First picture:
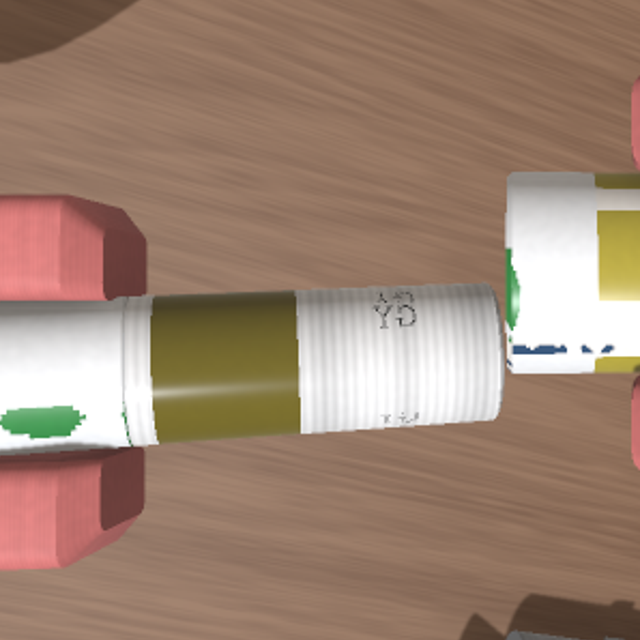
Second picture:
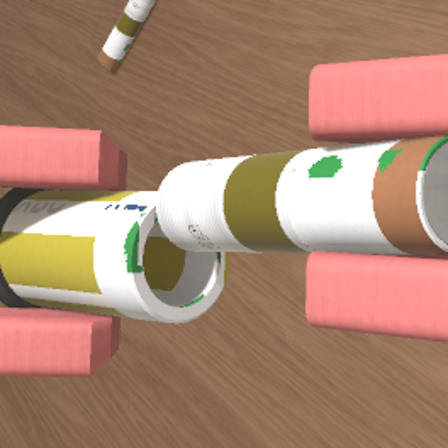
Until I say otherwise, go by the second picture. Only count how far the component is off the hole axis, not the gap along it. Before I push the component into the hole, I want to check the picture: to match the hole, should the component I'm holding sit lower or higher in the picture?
lower
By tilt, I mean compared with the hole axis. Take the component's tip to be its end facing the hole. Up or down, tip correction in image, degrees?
Up 2°
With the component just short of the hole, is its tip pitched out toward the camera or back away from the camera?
Back away from the camera
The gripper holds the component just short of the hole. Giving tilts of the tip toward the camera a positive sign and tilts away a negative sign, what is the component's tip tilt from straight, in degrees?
-10°
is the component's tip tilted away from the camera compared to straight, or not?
yes
